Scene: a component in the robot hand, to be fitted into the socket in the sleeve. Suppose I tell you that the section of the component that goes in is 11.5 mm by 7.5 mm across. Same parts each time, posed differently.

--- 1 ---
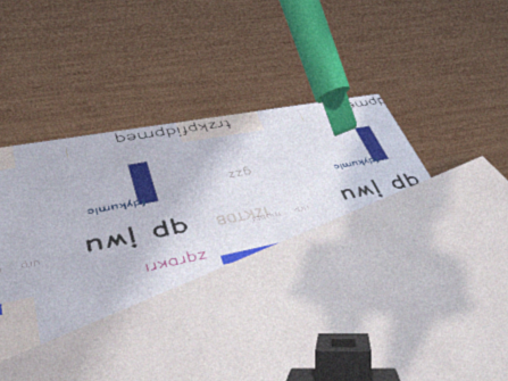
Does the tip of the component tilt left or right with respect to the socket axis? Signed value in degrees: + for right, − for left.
21

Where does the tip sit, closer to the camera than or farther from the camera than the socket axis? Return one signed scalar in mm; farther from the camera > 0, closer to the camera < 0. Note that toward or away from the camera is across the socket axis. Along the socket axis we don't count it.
1.8

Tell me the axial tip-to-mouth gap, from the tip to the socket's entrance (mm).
67.0 mm

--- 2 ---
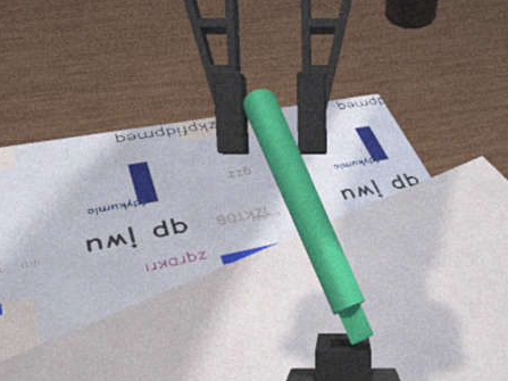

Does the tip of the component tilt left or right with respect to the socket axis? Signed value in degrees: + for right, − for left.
24

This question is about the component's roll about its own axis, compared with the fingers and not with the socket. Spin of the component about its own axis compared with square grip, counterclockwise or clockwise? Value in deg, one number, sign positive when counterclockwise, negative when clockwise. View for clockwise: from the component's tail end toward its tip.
-3

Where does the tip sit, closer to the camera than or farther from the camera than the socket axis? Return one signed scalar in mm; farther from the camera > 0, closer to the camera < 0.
-8.0

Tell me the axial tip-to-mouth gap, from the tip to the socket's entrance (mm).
3.1 mm

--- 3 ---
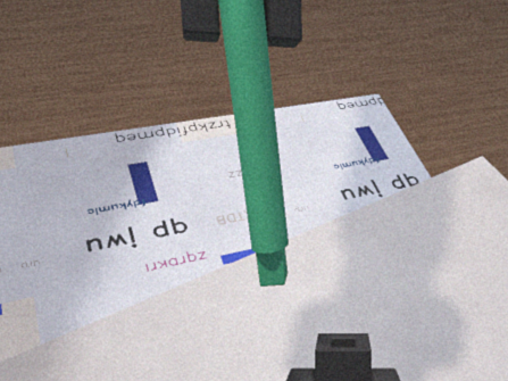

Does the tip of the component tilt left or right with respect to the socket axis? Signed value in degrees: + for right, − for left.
4

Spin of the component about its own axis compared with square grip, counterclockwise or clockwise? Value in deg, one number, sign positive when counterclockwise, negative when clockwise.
-15

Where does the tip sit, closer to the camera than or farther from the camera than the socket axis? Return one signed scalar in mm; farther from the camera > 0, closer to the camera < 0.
-8.9

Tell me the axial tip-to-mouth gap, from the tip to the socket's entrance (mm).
22.3 mm

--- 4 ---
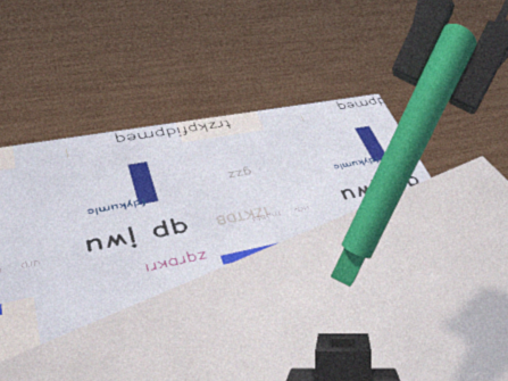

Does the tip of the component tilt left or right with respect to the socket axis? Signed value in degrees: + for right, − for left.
-26

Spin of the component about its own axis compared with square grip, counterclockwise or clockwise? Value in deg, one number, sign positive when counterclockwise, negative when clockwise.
0

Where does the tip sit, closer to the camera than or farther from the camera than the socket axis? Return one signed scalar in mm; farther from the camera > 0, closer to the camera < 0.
7.3

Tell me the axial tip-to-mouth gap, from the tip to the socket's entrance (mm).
19.7 mm

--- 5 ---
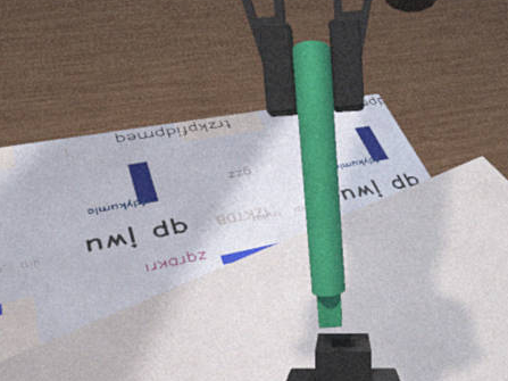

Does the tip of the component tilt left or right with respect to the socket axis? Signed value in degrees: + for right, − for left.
4

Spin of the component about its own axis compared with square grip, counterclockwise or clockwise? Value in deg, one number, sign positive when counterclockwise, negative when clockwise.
0

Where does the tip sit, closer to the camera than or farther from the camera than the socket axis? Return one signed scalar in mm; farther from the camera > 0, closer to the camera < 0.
-1.5

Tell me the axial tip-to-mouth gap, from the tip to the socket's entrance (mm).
6.6 mm

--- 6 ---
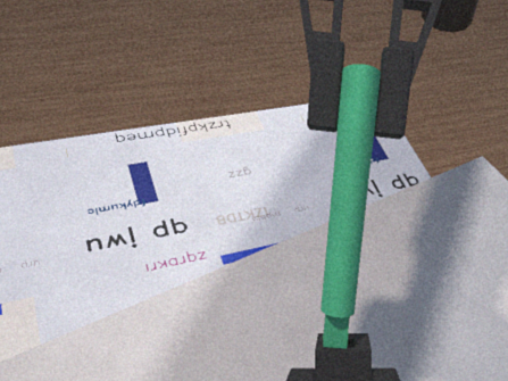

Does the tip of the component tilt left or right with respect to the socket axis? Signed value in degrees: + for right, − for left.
-6

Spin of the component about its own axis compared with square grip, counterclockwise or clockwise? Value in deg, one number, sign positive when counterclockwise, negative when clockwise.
2

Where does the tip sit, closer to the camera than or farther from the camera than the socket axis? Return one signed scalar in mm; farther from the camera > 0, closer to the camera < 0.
-3.4

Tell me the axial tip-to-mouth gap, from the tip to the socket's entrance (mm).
0.5 mm

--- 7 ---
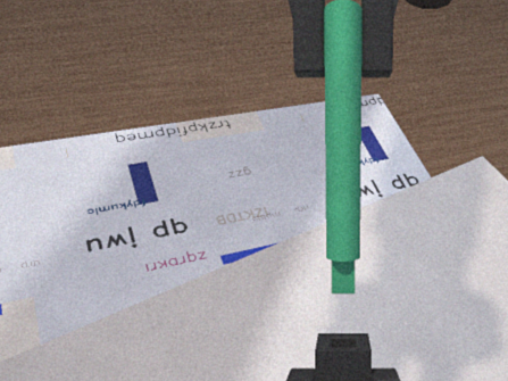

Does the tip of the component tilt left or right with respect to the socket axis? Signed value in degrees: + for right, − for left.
0

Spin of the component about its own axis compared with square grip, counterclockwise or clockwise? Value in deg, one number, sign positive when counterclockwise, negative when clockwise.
0

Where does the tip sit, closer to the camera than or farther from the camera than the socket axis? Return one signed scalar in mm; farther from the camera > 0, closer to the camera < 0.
0.0

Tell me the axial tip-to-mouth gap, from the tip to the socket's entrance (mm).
17.2 mm

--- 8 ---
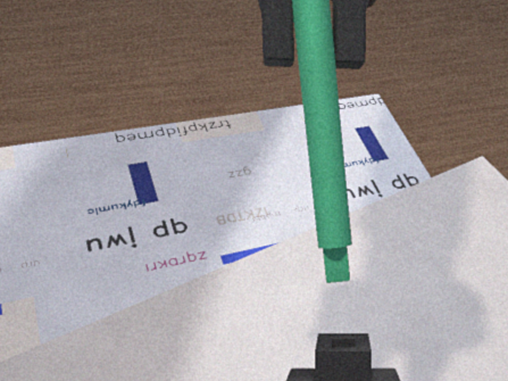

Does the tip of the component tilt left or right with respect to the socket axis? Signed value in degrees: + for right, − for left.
6

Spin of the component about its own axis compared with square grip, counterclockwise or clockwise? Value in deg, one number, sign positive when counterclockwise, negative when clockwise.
-9

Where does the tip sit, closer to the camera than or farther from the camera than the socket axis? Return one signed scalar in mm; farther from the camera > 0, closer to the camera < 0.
-0.7

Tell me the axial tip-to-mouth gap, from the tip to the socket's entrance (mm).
21.0 mm
